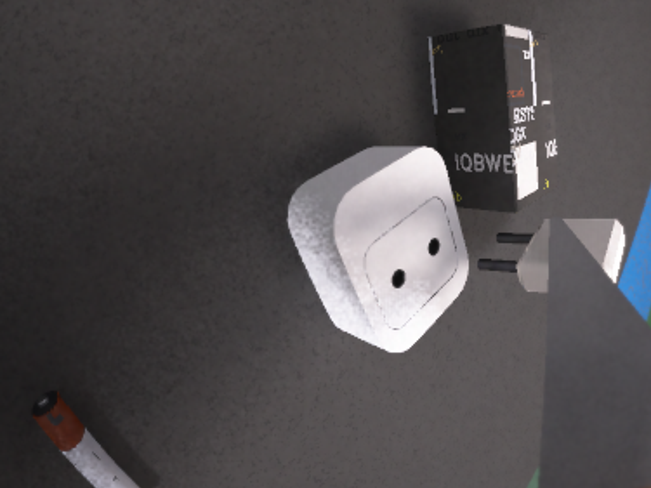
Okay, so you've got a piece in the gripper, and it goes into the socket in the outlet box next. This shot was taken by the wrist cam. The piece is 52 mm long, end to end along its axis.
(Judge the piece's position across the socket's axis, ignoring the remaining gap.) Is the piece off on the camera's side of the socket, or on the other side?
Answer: the other side
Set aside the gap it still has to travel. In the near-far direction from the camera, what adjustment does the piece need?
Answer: Move it nearer the camera.
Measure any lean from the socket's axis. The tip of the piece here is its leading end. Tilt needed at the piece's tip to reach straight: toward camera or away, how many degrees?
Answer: Away, 4°
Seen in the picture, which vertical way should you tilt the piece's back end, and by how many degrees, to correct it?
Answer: Down, 5°
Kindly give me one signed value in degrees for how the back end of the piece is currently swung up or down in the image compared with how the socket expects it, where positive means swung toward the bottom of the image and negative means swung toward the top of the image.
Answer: -5°
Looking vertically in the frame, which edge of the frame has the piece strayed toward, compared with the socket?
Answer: The top edge
